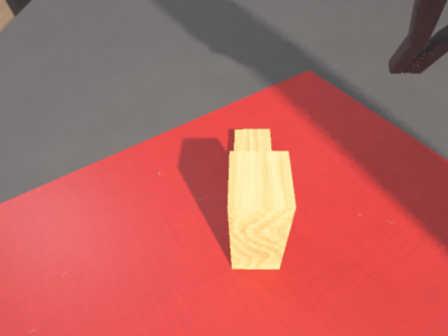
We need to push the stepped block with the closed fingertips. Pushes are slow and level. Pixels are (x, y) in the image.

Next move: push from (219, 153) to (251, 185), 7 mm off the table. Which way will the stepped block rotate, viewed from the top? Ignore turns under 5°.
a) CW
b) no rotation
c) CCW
a
